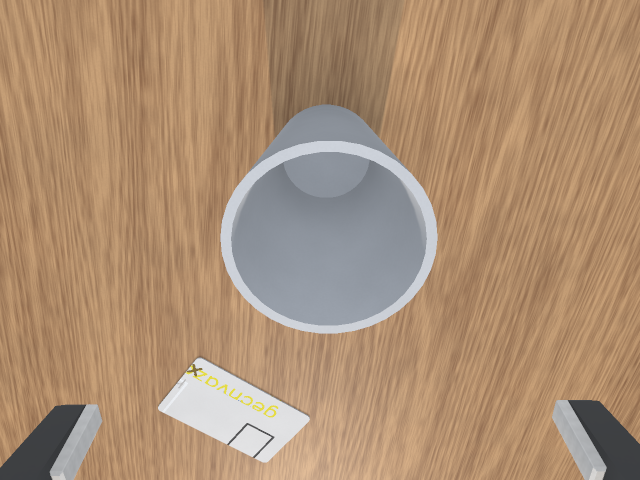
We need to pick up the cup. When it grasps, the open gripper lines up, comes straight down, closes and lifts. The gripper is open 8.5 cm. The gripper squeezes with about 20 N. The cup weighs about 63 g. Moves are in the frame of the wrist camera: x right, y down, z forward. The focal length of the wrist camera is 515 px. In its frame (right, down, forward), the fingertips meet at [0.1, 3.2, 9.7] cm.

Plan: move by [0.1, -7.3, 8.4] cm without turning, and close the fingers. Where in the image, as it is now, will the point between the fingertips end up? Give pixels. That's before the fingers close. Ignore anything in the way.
[327, 123]

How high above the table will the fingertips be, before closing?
6.9 cm

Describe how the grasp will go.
It slips out as the fingers close.
